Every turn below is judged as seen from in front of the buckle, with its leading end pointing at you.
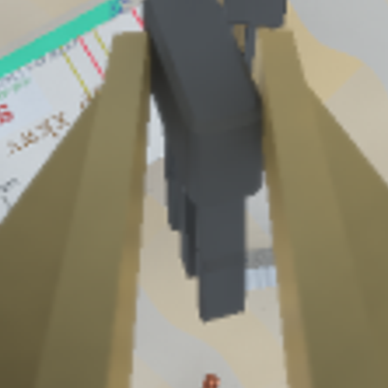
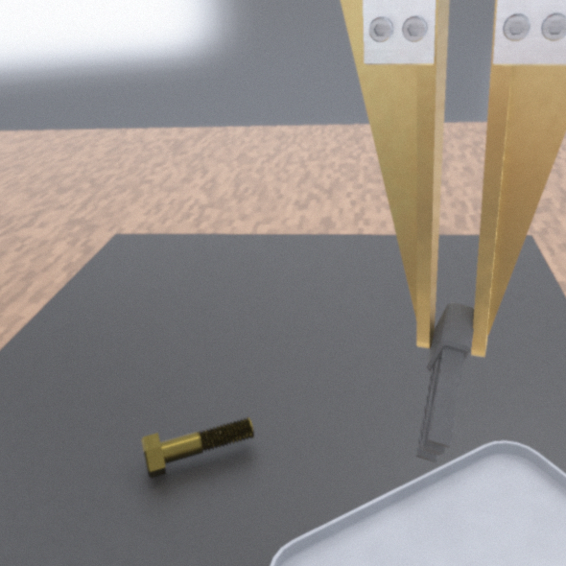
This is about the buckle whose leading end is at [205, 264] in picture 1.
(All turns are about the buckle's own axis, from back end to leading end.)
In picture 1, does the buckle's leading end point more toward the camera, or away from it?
Away

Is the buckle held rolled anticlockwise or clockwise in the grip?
Clockwise

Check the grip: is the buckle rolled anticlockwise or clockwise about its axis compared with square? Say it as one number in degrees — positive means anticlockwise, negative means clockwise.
-16
